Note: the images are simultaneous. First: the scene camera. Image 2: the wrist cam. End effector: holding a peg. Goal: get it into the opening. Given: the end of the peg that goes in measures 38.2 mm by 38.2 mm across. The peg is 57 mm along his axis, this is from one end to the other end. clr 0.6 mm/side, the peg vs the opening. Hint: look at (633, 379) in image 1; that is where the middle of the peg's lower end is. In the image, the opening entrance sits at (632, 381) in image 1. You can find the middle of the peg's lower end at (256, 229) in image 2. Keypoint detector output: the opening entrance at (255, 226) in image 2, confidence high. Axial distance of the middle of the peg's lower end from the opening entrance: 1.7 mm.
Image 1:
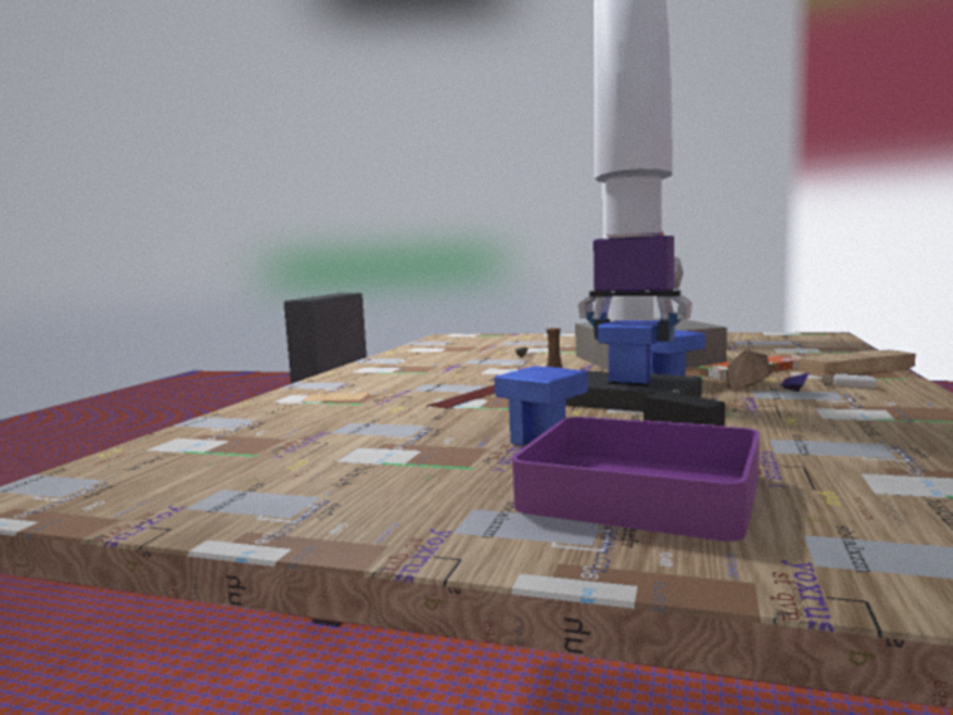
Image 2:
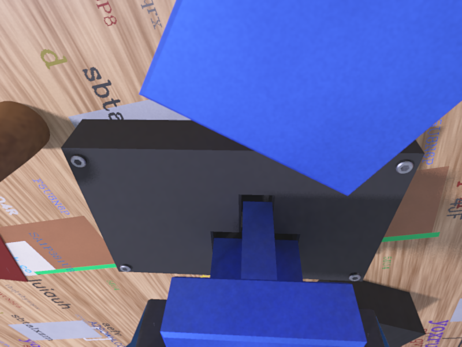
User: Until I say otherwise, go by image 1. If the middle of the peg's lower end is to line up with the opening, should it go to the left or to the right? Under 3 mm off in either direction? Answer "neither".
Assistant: neither
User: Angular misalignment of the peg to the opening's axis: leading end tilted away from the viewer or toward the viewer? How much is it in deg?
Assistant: 0°
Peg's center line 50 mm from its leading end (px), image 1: (632, 330)
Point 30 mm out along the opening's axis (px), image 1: (632, 351)
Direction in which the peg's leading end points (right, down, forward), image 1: [0.04, 0.99, 0.15]
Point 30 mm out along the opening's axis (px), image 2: (255, 289)
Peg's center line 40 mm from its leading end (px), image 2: (257, 319)
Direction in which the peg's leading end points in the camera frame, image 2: [0.06, -0.66, 0.75]
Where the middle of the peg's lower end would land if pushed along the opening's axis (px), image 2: (256, 226)
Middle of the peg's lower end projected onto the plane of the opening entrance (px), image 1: (633, 381)
